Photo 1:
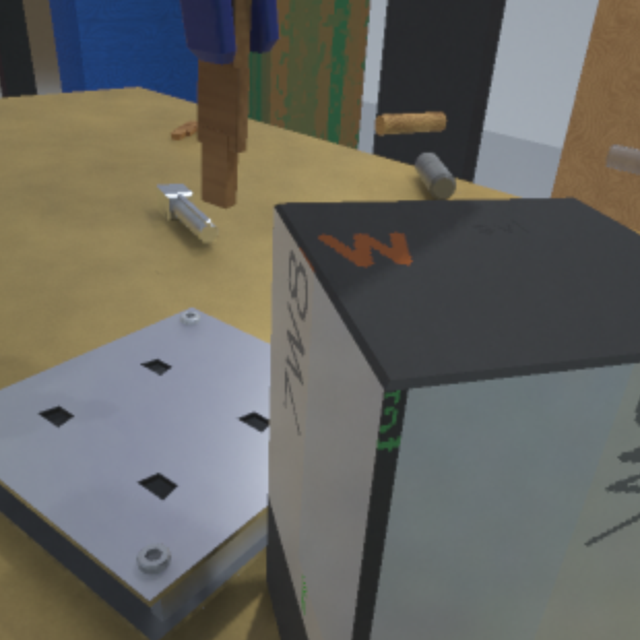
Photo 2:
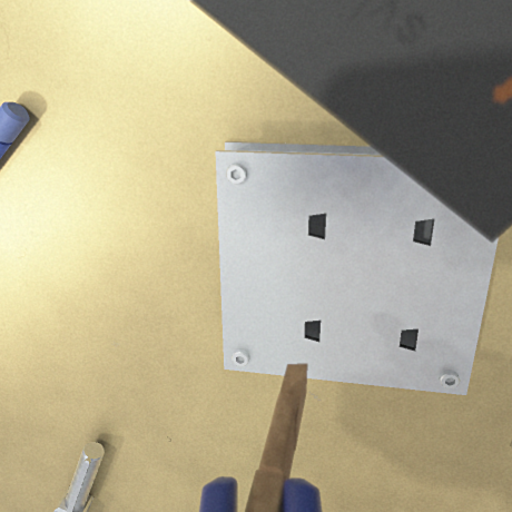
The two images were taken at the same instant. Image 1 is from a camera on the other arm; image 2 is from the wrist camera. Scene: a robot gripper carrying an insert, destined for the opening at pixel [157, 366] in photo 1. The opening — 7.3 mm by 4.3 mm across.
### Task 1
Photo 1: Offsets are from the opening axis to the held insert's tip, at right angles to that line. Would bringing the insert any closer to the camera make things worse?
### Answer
Yes

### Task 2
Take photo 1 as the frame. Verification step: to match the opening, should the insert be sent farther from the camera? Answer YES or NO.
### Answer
YES

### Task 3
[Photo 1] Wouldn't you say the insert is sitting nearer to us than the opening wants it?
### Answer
Yes

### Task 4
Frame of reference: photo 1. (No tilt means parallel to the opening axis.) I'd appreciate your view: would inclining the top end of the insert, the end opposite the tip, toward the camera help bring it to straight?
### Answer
Yes

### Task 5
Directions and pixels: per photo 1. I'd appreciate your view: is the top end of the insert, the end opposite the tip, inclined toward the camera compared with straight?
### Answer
No

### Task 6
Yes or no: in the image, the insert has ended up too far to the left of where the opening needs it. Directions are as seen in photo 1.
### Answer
No

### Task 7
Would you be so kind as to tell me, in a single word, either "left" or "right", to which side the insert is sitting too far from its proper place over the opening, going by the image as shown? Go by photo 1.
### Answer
right

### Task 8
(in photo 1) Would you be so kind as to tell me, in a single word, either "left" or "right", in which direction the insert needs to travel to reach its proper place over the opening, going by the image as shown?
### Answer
left

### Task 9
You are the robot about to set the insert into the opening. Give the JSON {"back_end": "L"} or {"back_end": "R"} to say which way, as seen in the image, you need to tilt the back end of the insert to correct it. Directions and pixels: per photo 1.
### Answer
{"back_end": "L"}

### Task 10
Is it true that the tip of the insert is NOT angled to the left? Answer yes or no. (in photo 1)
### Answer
no
